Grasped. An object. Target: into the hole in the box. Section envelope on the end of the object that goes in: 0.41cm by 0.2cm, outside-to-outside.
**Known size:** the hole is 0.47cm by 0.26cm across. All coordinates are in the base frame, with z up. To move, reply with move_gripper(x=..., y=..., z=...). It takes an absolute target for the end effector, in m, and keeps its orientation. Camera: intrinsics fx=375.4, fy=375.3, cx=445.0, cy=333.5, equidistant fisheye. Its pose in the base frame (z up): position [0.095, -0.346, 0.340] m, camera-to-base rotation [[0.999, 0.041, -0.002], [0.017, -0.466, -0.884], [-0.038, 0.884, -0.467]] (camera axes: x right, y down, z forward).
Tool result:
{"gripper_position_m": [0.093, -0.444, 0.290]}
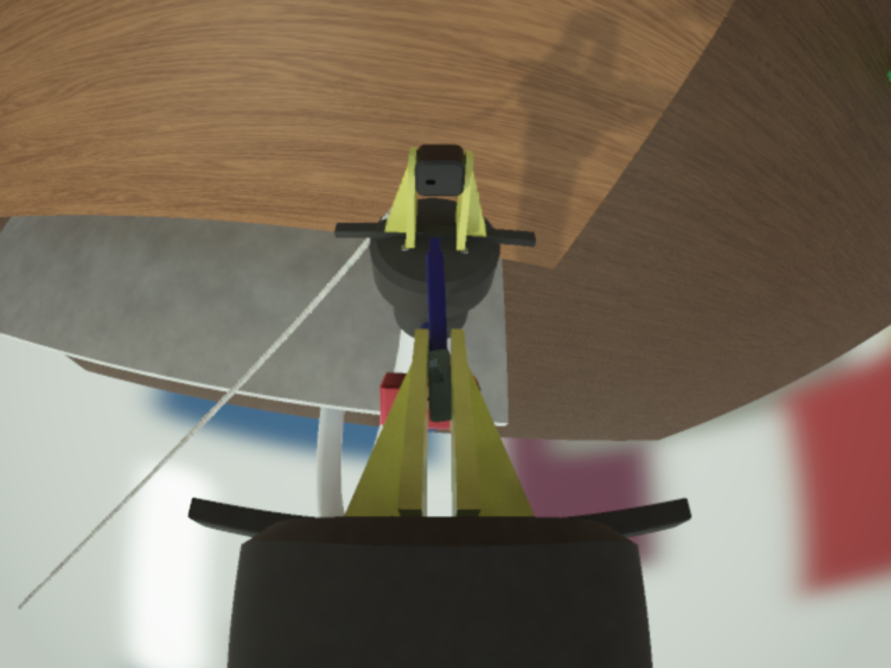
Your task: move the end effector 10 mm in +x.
move_gripper(x=0.103, y=-0.444, z=0.290)
